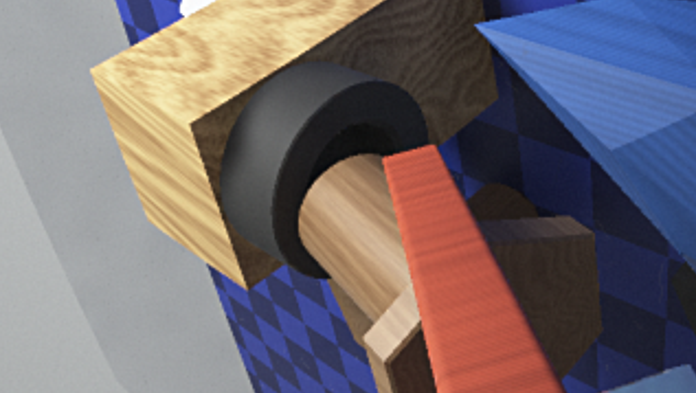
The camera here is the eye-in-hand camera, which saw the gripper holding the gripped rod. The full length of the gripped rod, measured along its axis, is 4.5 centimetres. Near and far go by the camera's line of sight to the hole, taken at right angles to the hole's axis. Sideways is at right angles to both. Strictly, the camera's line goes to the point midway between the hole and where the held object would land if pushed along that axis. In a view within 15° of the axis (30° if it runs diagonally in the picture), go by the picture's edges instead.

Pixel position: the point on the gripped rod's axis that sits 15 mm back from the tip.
[393, 246]
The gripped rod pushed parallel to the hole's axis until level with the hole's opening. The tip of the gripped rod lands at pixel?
[337, 199]
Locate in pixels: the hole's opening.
[357, 183]
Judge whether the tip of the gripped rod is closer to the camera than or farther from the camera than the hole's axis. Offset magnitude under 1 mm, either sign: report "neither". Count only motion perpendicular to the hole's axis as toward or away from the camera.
closer
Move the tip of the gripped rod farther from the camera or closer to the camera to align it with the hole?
farther
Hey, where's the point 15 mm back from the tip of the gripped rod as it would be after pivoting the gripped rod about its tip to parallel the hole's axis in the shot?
[411, 235]
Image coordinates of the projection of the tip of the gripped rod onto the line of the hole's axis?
[368, 188]
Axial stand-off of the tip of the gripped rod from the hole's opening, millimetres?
2.8 mm
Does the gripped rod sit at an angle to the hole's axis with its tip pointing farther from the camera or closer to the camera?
farther
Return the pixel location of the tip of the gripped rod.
[348, 204]
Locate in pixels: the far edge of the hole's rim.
[391, 200]
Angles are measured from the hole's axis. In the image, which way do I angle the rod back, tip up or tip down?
Tip down
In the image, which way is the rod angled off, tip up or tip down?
Tip up
